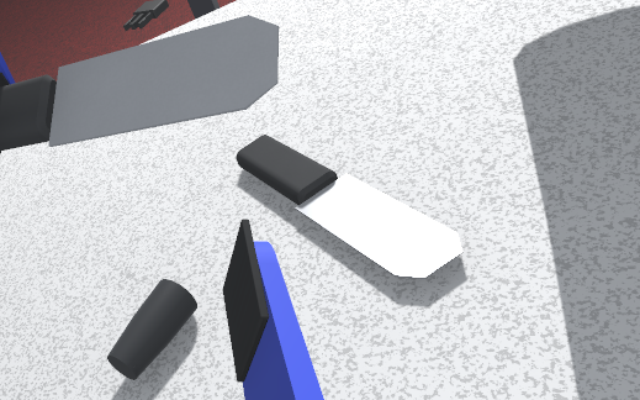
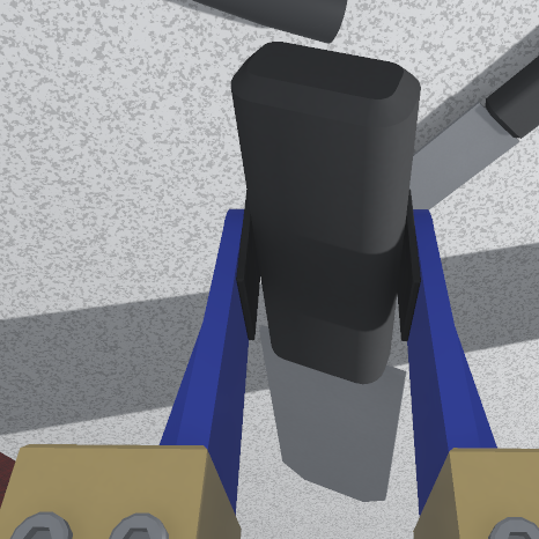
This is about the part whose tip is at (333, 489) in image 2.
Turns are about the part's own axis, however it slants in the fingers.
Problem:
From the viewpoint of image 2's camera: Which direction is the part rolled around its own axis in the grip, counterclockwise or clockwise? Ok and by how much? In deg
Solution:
20° clockwise
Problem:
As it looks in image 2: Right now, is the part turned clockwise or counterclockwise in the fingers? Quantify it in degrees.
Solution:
20° clockwise
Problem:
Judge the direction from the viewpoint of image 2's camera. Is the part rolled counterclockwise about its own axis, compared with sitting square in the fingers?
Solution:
No
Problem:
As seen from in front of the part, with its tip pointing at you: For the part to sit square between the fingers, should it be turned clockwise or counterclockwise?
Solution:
Clockwise
